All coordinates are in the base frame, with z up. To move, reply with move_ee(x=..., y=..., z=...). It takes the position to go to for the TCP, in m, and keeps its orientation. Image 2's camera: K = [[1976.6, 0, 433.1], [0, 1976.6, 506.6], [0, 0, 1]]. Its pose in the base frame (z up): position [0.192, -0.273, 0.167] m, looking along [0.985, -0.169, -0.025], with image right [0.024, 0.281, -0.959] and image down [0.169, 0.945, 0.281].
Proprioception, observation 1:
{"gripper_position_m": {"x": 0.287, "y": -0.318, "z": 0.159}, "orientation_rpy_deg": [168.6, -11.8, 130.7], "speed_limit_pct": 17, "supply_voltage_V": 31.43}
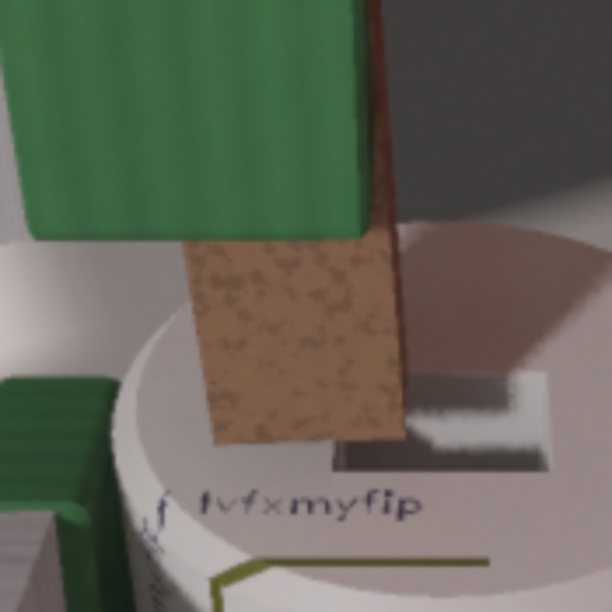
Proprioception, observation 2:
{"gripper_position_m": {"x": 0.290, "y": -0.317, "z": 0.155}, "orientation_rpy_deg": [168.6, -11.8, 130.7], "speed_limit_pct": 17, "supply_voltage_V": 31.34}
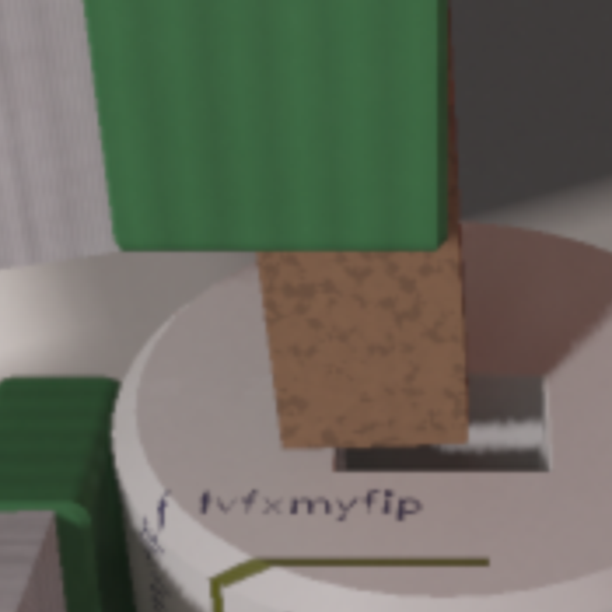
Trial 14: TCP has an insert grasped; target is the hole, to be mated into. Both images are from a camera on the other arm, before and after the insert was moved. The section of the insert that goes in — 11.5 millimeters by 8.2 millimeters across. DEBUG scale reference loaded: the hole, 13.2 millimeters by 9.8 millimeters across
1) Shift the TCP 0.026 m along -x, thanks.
move_ee(x=0.264, y=-0.317, z=0.155)
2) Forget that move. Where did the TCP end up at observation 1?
{"x": 0.287, "y": -0.318, "z": 0.159}
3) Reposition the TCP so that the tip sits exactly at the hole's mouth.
move_ee(x=0.290, y=-0.315, z=0.151)
